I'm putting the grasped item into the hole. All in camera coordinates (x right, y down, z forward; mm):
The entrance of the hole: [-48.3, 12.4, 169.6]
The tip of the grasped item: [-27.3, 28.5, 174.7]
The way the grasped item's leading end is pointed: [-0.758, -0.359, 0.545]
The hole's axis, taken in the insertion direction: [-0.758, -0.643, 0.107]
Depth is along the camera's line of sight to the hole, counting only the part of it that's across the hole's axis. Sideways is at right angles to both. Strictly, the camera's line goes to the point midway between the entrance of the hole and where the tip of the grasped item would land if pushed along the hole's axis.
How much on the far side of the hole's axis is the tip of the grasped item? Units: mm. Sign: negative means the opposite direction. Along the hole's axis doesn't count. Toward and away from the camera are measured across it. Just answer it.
7
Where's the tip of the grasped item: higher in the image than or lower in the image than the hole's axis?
higher
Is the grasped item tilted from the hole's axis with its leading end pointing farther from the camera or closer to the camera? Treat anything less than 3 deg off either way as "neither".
farther
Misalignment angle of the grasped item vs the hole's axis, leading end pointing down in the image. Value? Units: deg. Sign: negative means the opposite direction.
6
